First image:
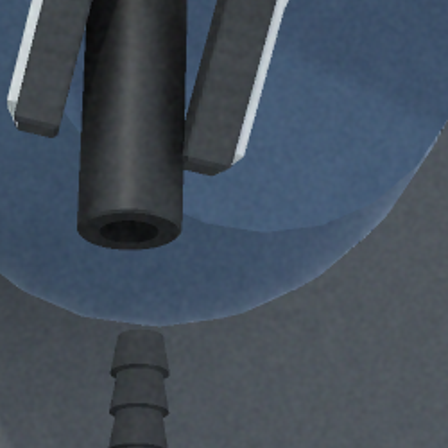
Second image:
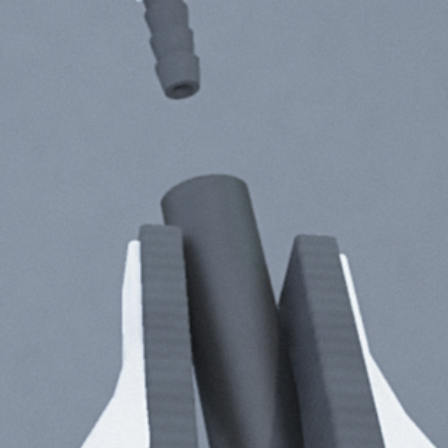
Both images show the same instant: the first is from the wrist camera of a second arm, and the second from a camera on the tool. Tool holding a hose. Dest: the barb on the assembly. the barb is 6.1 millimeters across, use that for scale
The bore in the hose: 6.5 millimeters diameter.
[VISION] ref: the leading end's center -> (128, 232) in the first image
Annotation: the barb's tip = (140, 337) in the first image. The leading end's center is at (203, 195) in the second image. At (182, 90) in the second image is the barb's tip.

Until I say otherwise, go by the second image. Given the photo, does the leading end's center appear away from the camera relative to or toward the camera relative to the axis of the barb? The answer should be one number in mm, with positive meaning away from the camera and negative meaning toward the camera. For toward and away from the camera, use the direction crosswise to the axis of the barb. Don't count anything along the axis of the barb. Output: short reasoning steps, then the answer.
The second image: leading end at (203, 195), barb at (182, 90)
The first image: leading end at (128, 232), barb at (140, 337)
Let g be the gap along the axis, d the offset away from the second image's camera, and s the offset to the right in the second image
s ≈ -0.1 mm
In the second image it looks 13.9 mm out along the axis: 0.87 g + 0.5 d = 13.9
In the first image it looks 11.6 mm out along the axis: 0.93 g - 0.33 d + 0.14 s = 11.6
Solving: g = 13.8 mm, d = 3.8 mm
So: +3.8
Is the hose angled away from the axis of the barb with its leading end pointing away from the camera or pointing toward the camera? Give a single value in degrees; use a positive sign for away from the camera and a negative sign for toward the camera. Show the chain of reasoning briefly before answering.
If it were straight, the hose would be seen about 66° from end-on
It's seen about 63° from end-on
Its tail end leans 66 - 63 = 3° toward the camera, so its leading end points away from the camera
So: +3
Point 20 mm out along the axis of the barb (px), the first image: (144, 165)
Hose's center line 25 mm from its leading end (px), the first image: (135, 28)
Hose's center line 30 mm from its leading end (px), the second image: (253, 418)
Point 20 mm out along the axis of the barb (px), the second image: (210, 227)
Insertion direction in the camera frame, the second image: [-0.11, -0.89, 0.44]
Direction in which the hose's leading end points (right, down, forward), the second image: [-0.11, -0.87, 0.48]
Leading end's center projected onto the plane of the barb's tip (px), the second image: (184, 104)
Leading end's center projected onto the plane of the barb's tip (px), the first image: (126, 349)
